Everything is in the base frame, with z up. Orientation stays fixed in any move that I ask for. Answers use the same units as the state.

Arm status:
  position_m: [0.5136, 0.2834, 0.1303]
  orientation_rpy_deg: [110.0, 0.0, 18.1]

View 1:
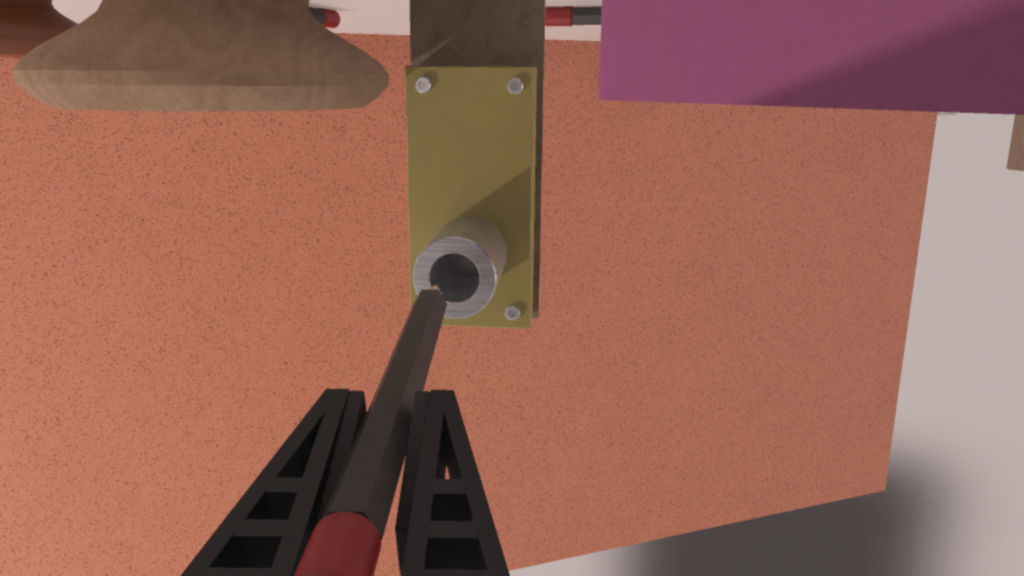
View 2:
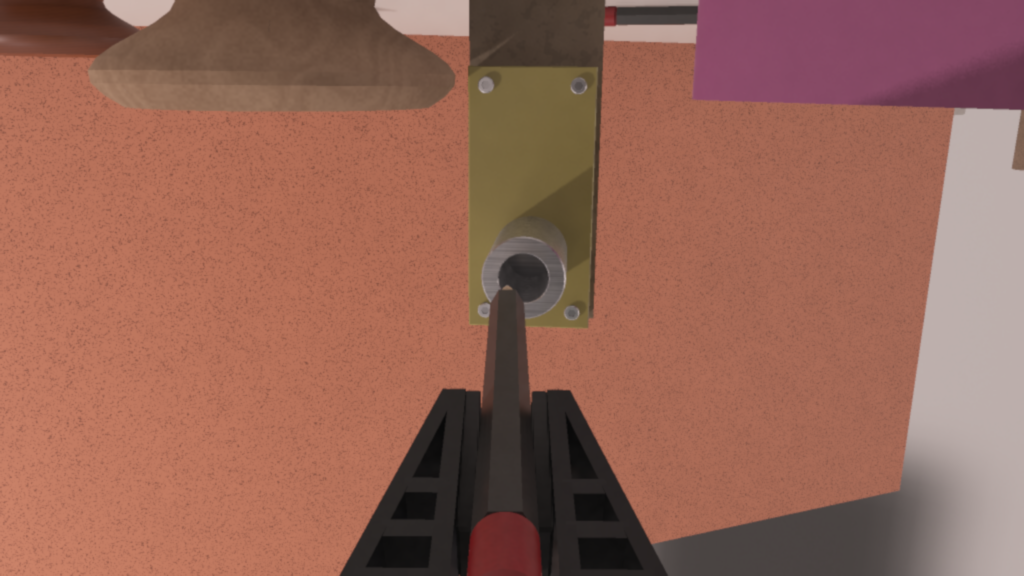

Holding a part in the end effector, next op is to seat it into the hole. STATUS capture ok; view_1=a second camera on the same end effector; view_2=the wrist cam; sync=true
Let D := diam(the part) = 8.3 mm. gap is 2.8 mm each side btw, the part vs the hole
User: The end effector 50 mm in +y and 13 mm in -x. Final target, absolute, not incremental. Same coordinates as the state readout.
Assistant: [0.5006, 0.3334, 0.1303]
